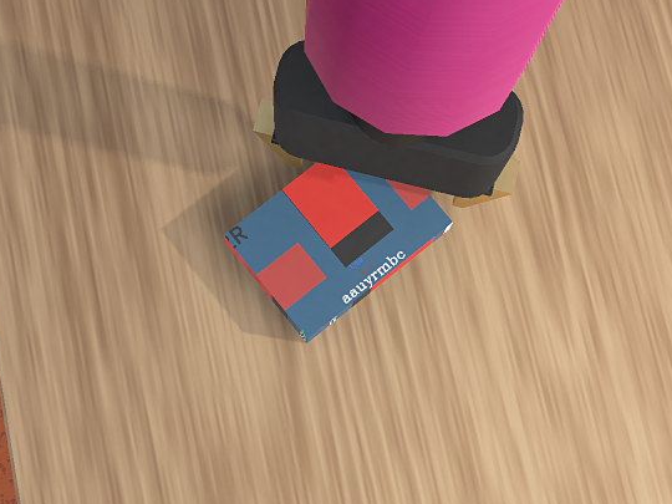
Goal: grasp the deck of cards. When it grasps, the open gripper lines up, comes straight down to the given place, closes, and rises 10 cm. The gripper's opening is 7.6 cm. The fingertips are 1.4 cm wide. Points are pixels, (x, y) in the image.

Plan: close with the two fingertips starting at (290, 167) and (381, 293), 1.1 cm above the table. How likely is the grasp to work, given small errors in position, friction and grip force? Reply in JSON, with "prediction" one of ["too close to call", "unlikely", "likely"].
{"prediction": "likely"}
